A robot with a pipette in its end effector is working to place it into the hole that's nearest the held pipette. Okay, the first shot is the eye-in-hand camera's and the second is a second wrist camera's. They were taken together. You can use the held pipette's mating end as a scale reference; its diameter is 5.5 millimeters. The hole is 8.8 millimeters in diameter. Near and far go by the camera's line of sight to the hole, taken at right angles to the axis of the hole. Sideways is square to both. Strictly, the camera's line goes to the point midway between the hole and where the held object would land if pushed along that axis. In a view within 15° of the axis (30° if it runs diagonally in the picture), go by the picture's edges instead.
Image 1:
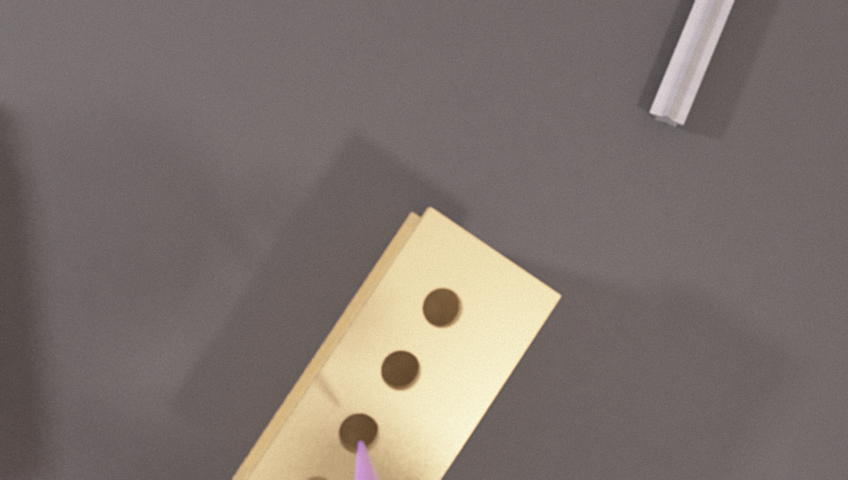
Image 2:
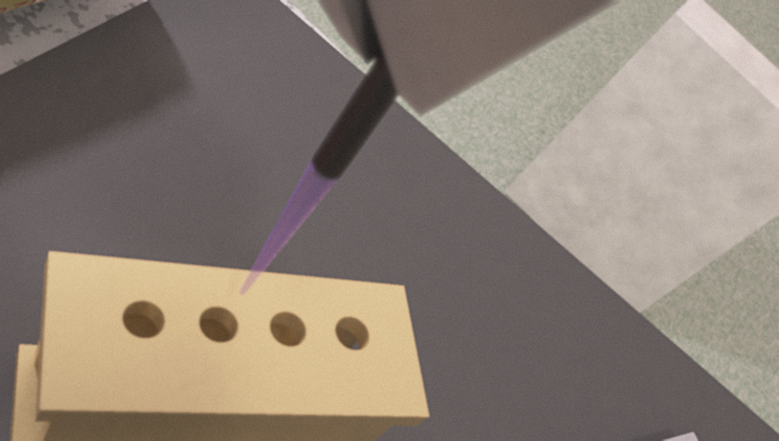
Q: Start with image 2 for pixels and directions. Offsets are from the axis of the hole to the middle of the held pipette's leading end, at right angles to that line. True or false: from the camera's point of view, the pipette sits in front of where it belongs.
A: False
